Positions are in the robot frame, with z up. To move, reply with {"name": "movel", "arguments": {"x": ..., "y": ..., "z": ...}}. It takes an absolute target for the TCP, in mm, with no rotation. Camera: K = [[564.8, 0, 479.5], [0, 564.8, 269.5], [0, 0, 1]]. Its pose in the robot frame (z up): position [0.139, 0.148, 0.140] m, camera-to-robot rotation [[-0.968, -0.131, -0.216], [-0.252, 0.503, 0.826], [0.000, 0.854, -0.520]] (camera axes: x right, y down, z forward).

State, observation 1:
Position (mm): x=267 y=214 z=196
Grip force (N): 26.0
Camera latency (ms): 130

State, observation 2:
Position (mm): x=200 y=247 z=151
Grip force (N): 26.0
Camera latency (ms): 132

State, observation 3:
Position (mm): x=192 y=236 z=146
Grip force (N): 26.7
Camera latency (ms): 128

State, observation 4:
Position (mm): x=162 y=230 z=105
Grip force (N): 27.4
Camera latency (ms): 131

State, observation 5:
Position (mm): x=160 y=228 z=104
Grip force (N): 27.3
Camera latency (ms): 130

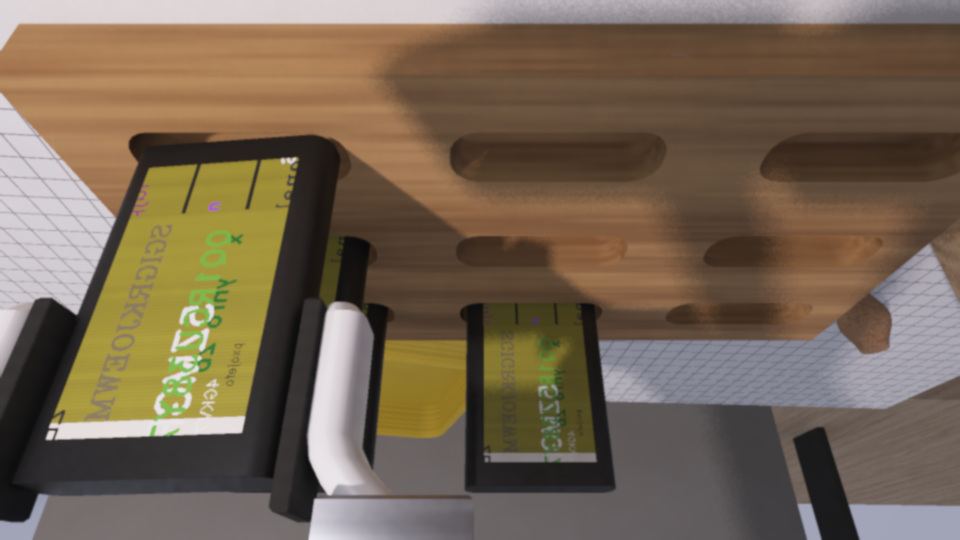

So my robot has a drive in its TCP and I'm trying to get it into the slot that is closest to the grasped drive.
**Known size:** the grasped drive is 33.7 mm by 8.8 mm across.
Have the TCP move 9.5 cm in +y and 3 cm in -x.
{"name": "movel", "arguments": {"x": 130, "y": 323, "z": 104}}
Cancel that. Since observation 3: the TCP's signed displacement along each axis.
x=-32 y=-8 z=-42
